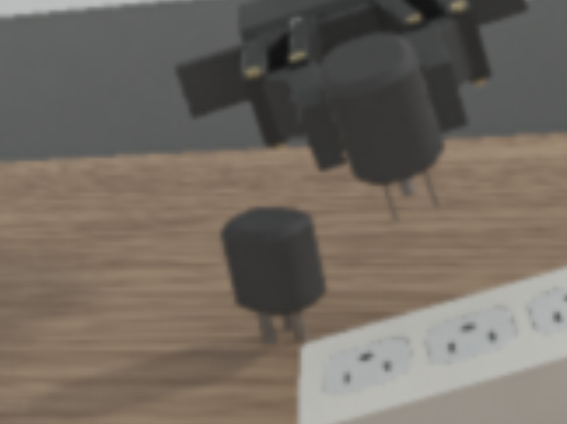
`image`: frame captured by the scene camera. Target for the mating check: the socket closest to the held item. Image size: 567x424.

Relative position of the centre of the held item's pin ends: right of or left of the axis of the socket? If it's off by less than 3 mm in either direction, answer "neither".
left

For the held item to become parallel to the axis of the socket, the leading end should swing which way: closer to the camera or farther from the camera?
closer
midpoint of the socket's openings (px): [470, 335]
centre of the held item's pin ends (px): [412, 202]
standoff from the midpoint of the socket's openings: 43.2 mm
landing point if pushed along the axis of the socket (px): [451, 326]
